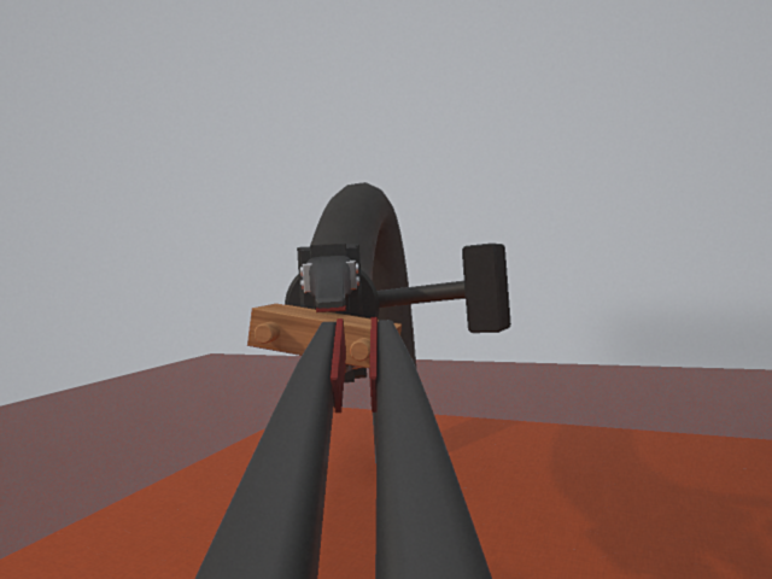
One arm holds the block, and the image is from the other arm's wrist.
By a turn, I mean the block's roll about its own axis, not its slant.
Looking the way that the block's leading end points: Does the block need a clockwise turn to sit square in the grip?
yes
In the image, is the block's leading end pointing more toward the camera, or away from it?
toward
